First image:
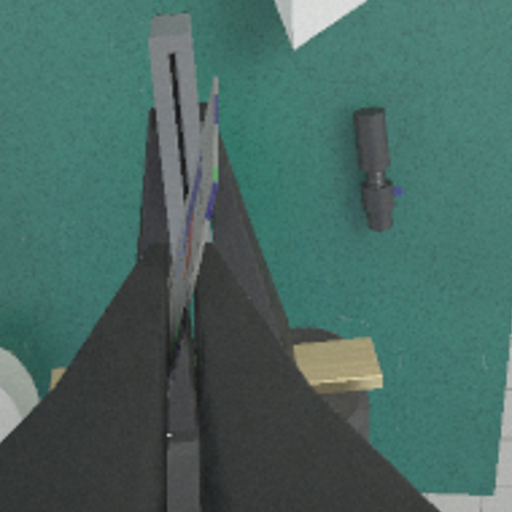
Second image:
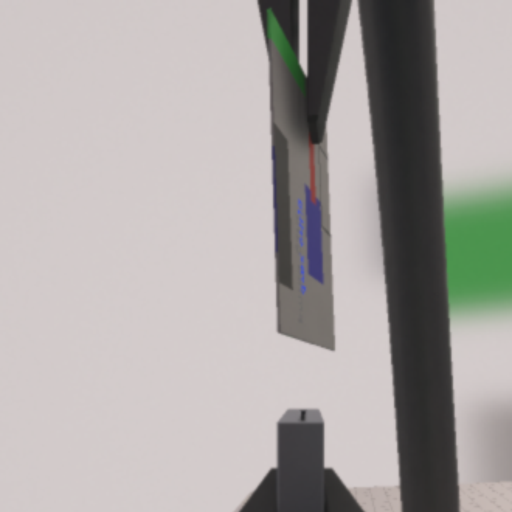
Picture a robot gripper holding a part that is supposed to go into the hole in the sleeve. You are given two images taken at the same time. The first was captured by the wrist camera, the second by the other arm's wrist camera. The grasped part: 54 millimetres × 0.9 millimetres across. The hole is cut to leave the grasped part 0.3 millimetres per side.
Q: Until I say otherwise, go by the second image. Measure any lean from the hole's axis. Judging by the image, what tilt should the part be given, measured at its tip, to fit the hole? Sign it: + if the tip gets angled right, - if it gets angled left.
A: -2.2°
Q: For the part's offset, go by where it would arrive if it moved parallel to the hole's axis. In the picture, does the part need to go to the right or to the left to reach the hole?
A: It needs to go to the left.
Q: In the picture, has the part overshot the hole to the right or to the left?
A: It has overshot to the right.
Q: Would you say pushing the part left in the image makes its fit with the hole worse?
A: No
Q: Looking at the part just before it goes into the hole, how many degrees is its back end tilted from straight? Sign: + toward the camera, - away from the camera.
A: -2.4°
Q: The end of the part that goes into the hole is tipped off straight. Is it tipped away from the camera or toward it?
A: toward
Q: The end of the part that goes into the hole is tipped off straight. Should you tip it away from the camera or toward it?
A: away
